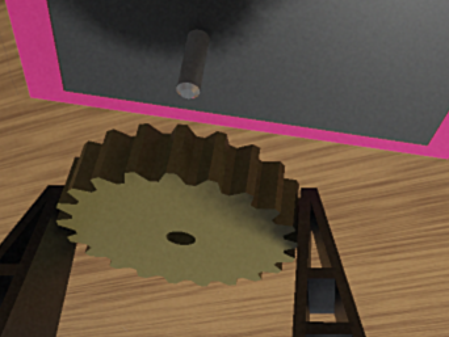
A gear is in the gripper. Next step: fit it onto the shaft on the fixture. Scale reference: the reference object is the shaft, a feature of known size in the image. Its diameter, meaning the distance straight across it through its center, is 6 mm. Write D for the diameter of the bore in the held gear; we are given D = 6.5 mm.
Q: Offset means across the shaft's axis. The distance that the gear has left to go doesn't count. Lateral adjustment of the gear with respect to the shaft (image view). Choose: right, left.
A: Left
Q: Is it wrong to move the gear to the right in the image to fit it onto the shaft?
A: Yes
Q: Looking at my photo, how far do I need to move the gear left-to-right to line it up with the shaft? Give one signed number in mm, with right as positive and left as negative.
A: -5.0 mm
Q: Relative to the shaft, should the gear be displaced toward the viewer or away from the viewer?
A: Toward the viewer
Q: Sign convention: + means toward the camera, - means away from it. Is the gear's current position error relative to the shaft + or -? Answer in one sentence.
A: The error is -.
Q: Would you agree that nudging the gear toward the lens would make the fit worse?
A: No
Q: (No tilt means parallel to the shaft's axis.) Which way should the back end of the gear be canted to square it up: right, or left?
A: It should be canted right.
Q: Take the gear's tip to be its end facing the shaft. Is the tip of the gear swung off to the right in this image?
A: Yes.
